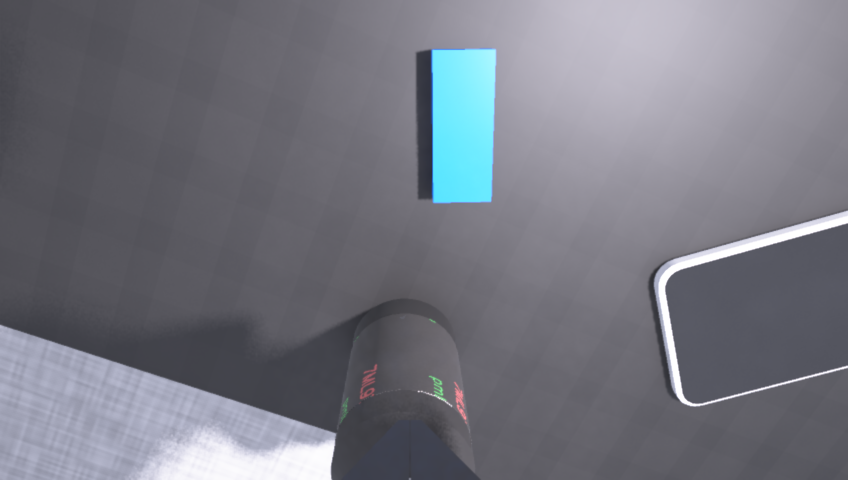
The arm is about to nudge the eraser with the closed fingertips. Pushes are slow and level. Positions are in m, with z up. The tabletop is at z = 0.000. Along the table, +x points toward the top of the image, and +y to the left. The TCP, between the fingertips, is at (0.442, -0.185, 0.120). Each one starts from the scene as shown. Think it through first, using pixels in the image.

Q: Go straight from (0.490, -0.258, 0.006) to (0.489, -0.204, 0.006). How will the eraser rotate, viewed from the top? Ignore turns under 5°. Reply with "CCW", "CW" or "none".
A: Center of mass: (461, 126)
Path: (588, 149) to (456, 151)
Looking along the push, its line passes 0.010 m left of the center of mass.
Pushing on the left turns it clockwise.
Answer: CW

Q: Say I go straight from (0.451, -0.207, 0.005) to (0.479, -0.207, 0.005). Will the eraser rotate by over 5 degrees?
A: Center of mass: (461, 126)
Path: (460, 239) to (461, 175)
The line of the push goes through the center of mass.
That leaves almost no lever to turn it.
Answer: No.
